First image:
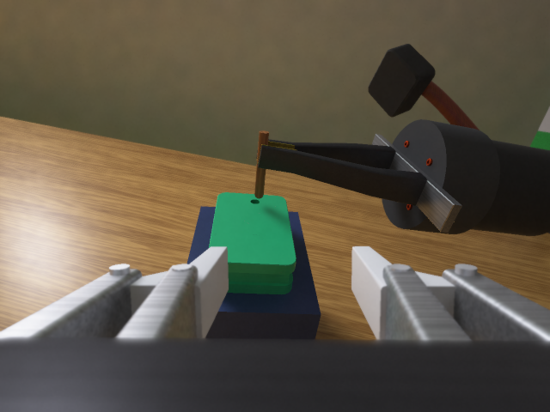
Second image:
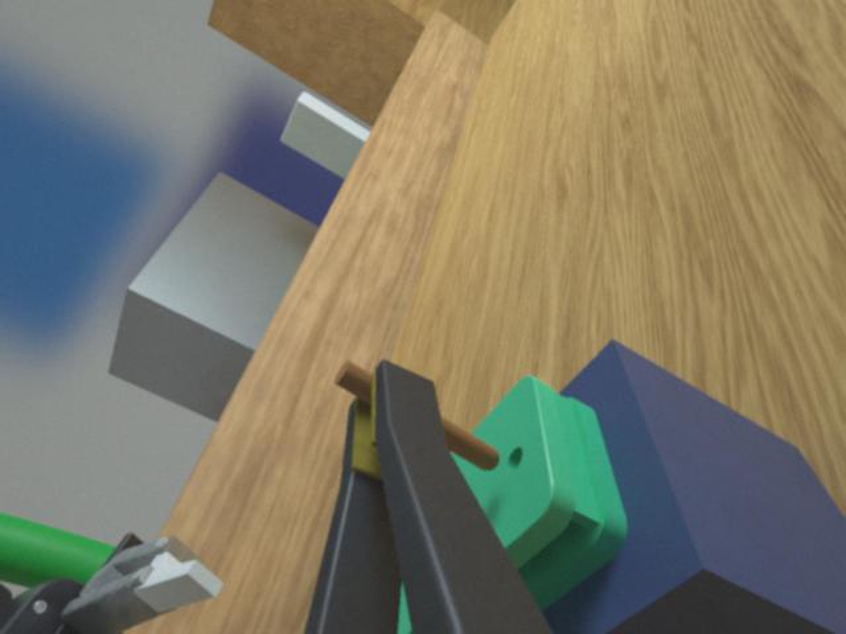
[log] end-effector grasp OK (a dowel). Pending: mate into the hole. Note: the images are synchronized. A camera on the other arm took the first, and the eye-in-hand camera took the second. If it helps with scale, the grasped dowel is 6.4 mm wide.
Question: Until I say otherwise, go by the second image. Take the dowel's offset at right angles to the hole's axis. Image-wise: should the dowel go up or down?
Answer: Up

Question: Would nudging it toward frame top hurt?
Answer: No

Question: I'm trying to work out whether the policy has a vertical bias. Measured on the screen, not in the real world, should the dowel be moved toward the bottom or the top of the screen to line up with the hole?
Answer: Top

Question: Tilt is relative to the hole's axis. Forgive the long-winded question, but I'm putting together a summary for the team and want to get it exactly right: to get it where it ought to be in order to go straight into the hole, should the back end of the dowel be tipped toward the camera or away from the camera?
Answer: Away

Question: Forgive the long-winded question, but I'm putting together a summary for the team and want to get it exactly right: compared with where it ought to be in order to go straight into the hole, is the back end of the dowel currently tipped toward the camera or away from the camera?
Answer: Toward

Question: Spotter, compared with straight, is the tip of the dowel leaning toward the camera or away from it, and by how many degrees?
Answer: Away from the camera, 3°

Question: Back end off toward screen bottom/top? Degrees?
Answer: Toward screen top, 4°

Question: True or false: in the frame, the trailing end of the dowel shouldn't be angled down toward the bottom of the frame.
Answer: False

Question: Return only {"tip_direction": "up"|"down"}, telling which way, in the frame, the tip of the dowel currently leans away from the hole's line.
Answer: {"tip_direction": "down"}
